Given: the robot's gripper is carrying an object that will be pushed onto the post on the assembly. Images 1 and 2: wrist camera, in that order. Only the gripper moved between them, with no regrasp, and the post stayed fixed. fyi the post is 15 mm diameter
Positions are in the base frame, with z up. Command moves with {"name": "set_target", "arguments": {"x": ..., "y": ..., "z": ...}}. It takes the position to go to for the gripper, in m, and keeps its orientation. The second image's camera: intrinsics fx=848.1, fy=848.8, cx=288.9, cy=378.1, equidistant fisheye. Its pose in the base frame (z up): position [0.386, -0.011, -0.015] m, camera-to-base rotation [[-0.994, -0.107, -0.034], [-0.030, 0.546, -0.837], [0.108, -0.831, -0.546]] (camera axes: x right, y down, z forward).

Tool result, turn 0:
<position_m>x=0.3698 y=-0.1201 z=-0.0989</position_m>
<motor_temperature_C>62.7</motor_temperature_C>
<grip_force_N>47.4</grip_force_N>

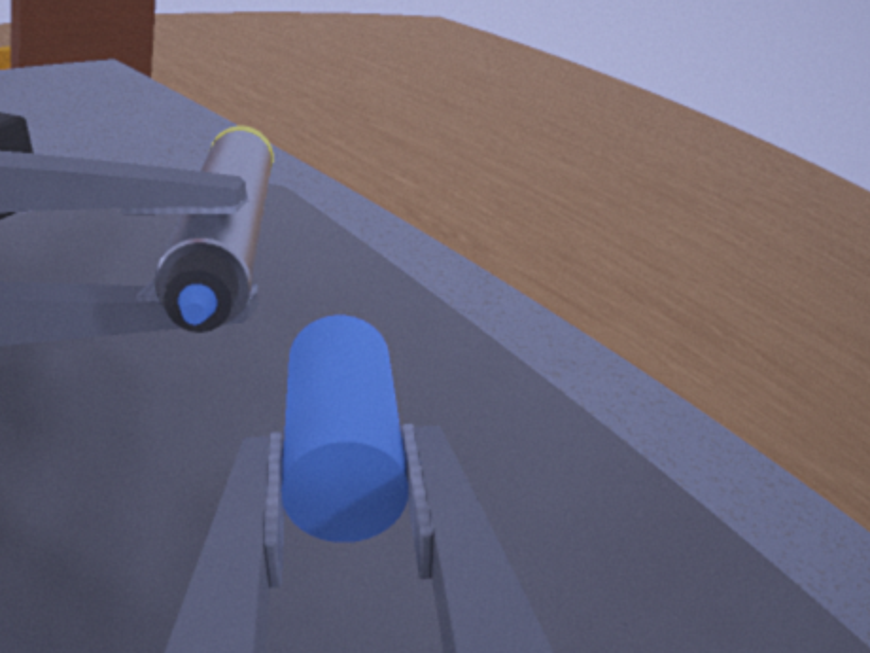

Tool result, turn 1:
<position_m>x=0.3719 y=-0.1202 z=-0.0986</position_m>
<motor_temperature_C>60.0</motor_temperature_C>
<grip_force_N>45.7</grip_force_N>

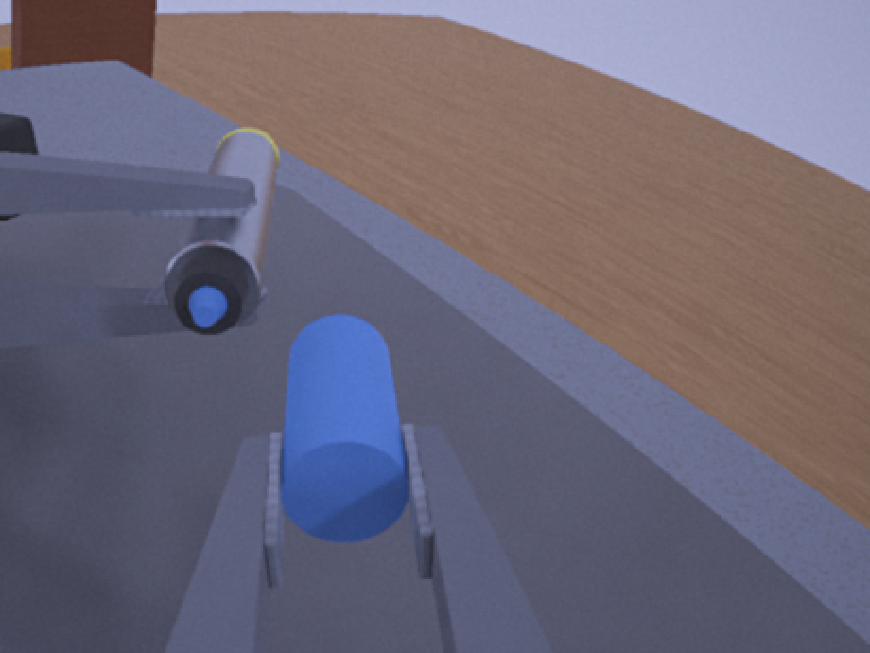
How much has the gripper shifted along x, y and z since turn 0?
x=0.0021 y=-0.0001 z=0.0003

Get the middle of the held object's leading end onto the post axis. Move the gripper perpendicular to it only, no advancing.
{"name": "set_target", "arguments": {"x": 0.3985, "y": -0.1206, "z": -0.0926}}

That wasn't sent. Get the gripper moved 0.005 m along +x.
{"name": "set_target", "arguments": {"x": 0.3769, "y": -0.1202, "z": -0.0986}}

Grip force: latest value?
45.7 N
